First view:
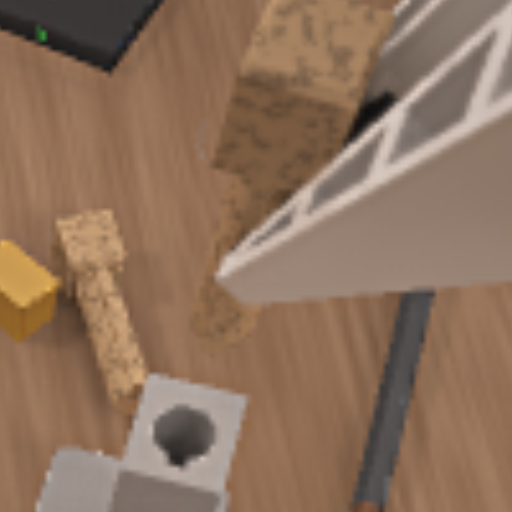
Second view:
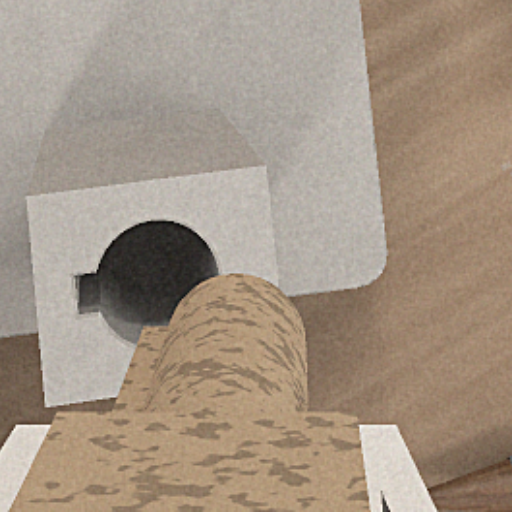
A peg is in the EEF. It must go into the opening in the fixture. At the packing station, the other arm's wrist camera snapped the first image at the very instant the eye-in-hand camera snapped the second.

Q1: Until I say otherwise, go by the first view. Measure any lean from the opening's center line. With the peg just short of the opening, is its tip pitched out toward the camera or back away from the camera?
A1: Back away from the camera

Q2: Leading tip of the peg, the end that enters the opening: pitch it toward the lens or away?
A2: Toward the lens

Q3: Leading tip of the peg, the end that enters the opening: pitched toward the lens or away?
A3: Away

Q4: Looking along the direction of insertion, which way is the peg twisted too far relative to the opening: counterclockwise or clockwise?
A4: clockwise

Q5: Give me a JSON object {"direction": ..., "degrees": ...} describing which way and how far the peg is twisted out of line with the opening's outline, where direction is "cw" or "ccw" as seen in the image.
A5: {"direction": "cw", "degrees": 6}

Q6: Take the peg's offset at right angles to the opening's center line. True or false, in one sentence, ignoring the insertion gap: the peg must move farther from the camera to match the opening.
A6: False, it must not move farther from the camera.
